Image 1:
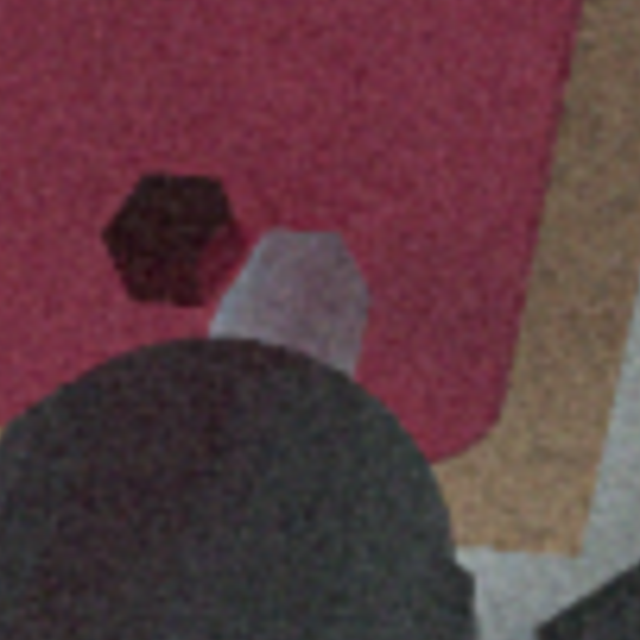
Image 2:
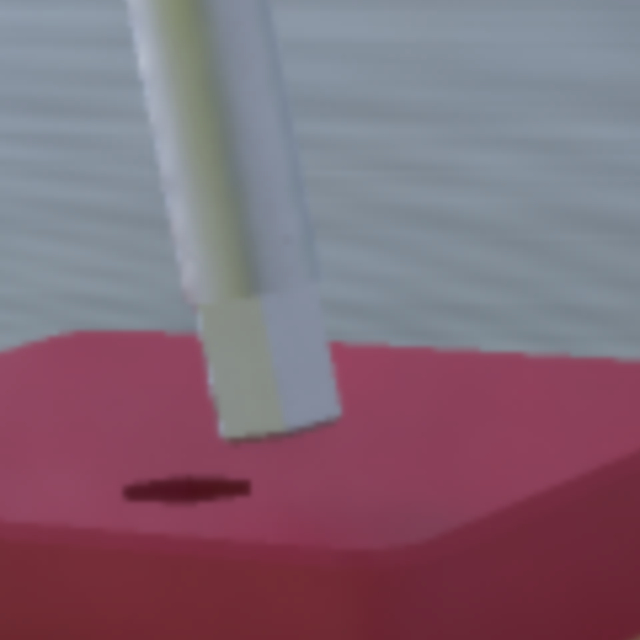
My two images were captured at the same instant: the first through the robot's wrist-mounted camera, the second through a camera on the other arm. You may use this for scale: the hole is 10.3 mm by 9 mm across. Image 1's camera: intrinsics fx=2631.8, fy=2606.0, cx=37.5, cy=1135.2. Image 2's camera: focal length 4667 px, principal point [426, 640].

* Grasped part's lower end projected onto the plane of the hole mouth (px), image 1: [295, 270]
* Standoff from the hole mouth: 4.9 mm
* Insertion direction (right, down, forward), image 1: [0.00, -0.56, 0.83]
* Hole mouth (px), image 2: [186, 489]
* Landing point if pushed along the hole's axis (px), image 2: [284, 501]
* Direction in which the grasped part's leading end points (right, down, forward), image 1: [0.17, -0.56, 0.81]
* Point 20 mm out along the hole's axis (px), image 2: [175, 208]
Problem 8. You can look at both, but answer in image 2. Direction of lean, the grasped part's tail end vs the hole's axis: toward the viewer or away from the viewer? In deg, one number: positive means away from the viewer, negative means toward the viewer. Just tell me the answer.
+4
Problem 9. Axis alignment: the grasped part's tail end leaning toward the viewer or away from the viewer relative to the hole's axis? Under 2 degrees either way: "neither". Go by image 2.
Away
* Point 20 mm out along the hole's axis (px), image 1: [187, 329]
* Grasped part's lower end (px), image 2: [281, 431]
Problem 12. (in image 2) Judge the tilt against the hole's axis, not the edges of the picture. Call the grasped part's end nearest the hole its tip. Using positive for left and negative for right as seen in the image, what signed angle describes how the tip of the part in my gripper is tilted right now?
-9°
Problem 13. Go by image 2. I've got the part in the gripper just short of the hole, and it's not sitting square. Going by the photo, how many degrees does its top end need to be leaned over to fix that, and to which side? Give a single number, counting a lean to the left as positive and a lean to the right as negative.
-9°
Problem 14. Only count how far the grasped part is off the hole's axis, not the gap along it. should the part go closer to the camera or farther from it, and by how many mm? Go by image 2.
farther from the camera, 5.5 mm
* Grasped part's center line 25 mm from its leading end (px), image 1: [264, 411]
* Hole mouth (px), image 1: [174, 240]
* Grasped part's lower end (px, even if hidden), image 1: [301, 291]
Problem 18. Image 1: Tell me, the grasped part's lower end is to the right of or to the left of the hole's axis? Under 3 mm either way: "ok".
Right
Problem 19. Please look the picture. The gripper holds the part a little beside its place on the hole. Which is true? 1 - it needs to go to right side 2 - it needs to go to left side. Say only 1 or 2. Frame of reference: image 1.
2
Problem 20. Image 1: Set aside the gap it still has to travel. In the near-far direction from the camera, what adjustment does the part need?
Move it nearer the camera.
